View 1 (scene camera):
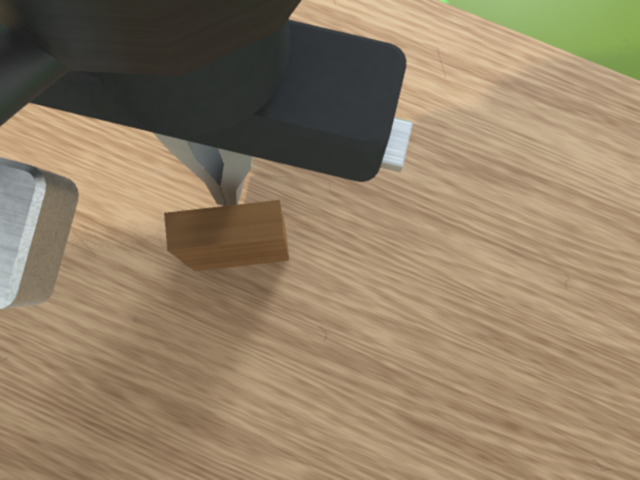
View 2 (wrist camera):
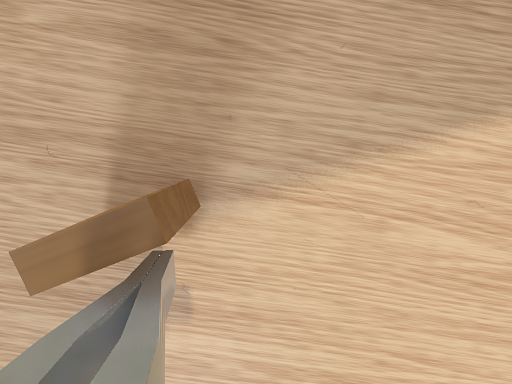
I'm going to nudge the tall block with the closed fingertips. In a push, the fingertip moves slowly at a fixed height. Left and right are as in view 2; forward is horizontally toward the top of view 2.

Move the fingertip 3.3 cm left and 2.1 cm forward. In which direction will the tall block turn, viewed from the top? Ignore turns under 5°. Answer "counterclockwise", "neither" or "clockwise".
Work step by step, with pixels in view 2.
The push goes from (164, 269) to (81, 218).
In view 2, it goes mostly left.
The center of mass is at (128, 223). Projected to the push's height, it's at (141, 215).
The push's line passes below the center of mass.
Pushing left, below the center of mass, turns it clockwise.
Answer: clockwise
